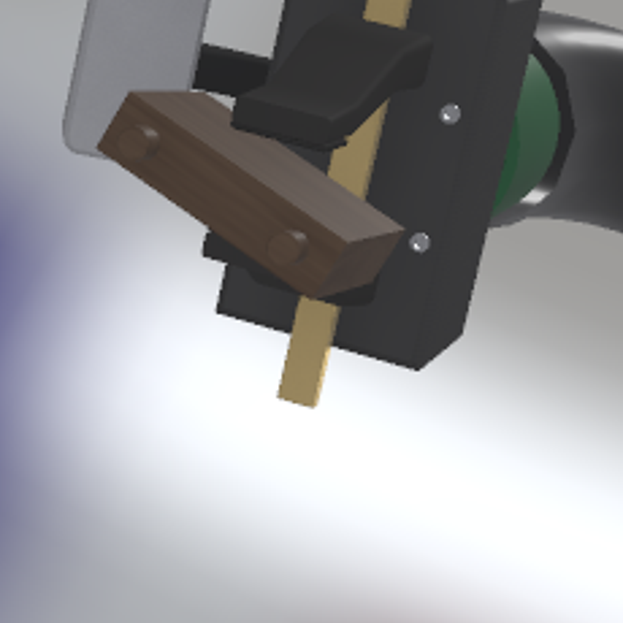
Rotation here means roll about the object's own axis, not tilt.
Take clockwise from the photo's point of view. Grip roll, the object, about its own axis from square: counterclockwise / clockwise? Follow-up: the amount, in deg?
Clockwise, 19°
